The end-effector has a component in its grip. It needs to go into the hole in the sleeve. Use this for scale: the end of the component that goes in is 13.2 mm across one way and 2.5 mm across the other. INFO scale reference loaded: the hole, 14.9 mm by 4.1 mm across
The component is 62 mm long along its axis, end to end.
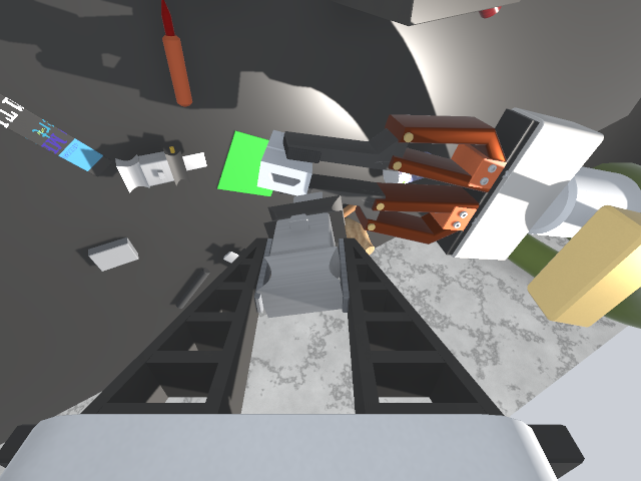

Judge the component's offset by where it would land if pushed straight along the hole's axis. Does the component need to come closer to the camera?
Yes.
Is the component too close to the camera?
No.
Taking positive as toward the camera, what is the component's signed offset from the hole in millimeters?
-1.2 mm
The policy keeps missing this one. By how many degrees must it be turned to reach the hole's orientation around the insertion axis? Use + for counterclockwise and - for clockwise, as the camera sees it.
-26°
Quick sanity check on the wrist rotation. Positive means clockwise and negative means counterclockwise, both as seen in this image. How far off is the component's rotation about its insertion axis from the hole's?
-26°
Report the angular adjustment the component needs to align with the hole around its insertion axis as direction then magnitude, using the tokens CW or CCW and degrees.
CW 26
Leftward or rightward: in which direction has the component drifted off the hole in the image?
Rightward
